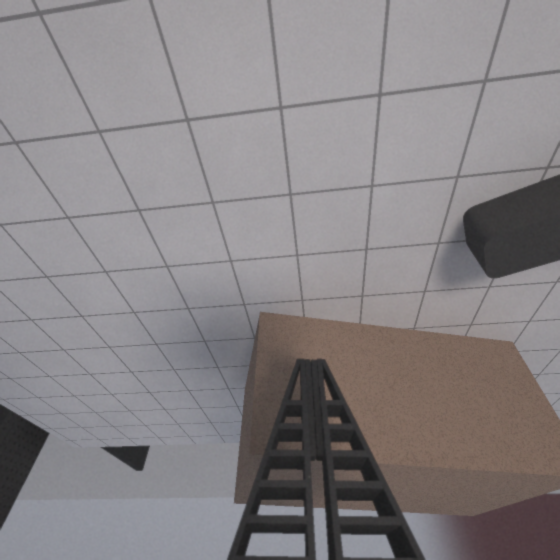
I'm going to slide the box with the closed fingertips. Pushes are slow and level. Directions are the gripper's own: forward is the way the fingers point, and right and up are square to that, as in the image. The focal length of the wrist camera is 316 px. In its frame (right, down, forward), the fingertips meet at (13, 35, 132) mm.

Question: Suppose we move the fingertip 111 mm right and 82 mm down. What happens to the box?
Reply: It slides, and turns clockwise by about 10° (seen from above).
